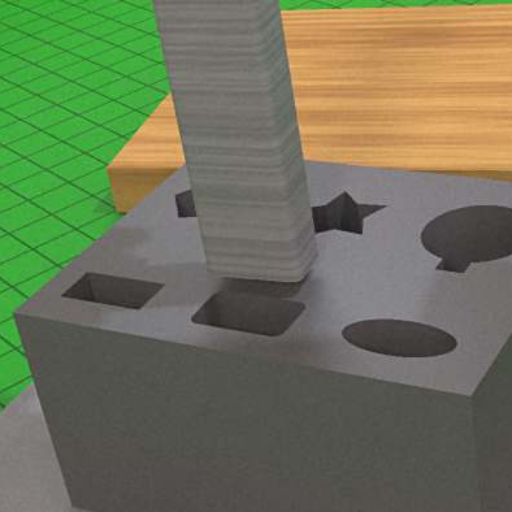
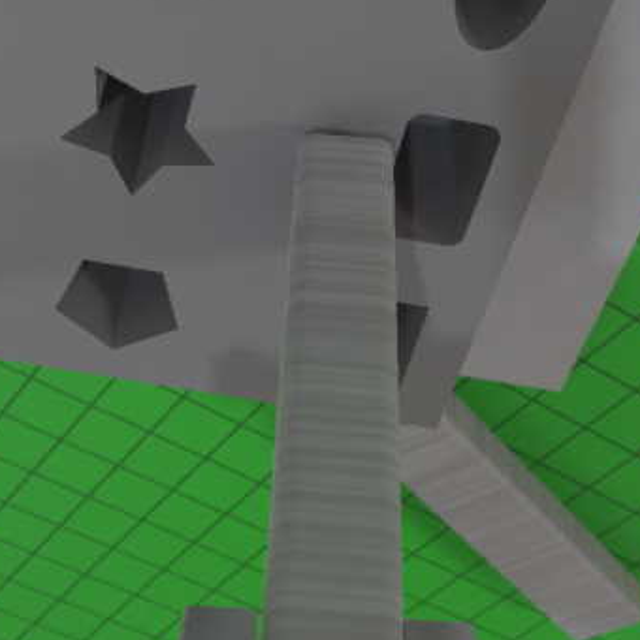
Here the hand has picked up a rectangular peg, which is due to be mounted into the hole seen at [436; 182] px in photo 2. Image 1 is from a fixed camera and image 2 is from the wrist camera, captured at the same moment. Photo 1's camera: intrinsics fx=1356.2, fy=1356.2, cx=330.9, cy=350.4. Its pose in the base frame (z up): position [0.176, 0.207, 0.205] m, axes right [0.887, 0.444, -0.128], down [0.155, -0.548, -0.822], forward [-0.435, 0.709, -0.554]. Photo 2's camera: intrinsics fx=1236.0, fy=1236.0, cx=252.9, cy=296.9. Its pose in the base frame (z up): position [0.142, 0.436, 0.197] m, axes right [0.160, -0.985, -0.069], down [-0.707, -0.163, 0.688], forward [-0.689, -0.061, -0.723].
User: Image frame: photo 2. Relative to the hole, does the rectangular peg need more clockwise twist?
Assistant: Yes.
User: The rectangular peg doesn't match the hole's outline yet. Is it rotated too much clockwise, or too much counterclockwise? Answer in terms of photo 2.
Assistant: It's rotated too much counterclockwise.
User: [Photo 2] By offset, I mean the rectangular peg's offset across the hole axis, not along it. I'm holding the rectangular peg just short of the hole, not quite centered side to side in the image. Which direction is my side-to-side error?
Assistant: Leftward.
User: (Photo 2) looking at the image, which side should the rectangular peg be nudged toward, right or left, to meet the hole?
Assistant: right
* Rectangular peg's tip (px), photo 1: [263, 263]
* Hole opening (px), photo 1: [248, 312]
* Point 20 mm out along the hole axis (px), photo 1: [231, 228]
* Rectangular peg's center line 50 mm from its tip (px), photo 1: [222, 40]
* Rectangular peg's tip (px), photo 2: [339, 199]
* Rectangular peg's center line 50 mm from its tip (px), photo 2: [330, 485]
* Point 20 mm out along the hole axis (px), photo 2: [442, 279]
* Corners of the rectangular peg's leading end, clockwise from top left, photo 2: [300, 132], [395, 140], [375, 261], [288, 254]
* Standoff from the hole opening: 3.7 mm
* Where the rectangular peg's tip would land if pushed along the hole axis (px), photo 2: [340, 183]
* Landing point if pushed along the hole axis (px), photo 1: [266, 278]
